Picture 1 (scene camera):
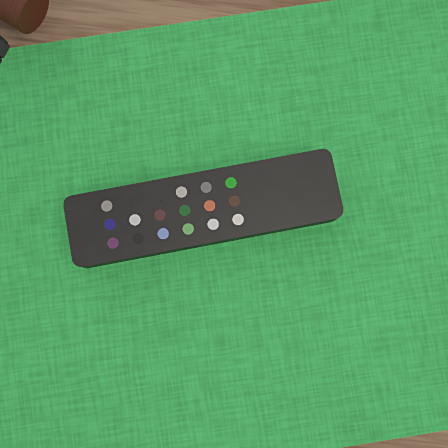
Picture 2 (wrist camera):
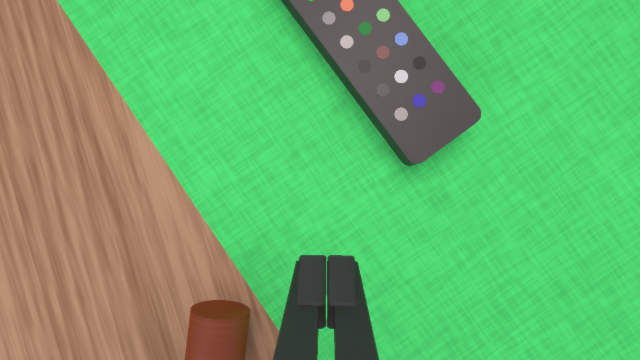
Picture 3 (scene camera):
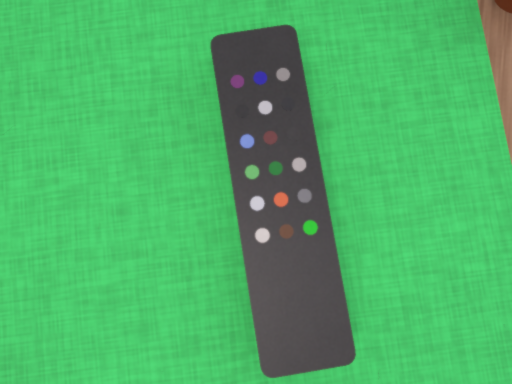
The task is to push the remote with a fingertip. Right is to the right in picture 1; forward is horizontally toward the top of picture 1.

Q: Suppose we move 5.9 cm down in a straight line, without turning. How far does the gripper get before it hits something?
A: All the way
